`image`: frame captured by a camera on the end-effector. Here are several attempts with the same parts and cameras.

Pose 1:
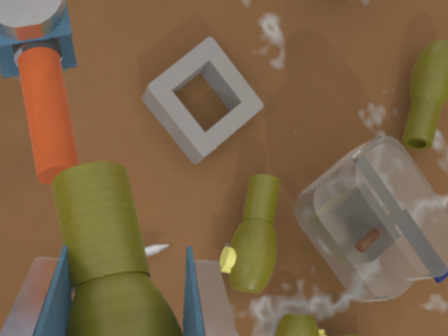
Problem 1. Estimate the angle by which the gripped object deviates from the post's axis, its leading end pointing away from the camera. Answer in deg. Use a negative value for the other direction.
0

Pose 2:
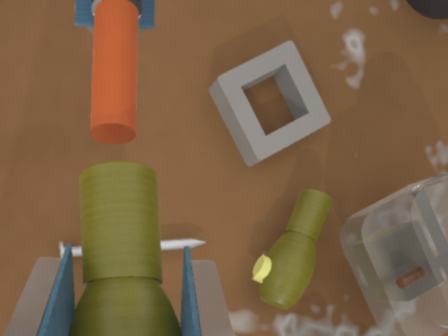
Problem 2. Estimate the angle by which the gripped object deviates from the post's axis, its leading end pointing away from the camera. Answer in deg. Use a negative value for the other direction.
-1
